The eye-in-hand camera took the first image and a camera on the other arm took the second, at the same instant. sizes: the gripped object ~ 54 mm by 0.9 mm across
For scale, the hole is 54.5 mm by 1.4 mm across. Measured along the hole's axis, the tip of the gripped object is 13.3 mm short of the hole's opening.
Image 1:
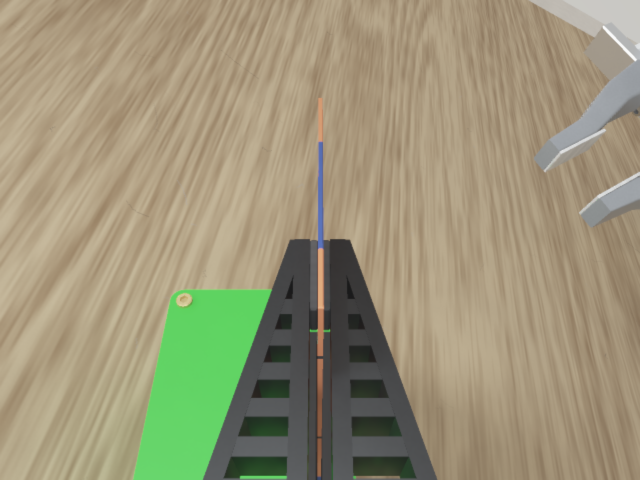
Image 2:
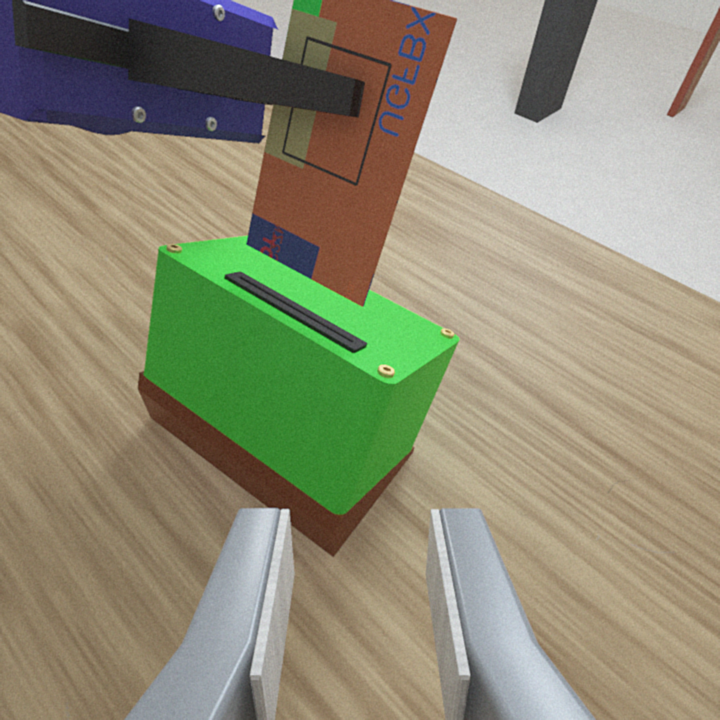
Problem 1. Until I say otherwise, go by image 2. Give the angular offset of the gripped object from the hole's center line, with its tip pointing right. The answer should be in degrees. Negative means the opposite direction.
0
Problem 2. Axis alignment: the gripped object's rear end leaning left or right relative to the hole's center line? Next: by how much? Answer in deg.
0 deg
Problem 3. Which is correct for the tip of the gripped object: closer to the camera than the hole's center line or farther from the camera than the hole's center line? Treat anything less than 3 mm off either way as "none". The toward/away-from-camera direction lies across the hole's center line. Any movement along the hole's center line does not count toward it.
none
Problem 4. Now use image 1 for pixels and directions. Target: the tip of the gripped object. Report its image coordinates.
(319, 397)
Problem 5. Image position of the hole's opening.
(319, 417)
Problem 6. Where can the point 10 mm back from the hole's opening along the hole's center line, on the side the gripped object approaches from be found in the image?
(319, 402)
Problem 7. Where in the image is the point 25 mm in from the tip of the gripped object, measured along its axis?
(319, 354)
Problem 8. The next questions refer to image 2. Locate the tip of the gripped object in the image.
(301, 274)
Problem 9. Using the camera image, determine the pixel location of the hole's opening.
(293, 307)
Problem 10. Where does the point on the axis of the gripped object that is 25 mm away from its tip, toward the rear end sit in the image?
(319, 206)
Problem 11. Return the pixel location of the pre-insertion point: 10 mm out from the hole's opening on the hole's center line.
(299, 282)
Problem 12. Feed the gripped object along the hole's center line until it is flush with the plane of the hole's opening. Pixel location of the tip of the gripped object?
(293, 307)
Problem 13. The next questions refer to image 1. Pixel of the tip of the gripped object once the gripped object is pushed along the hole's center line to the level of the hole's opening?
(319, 417)
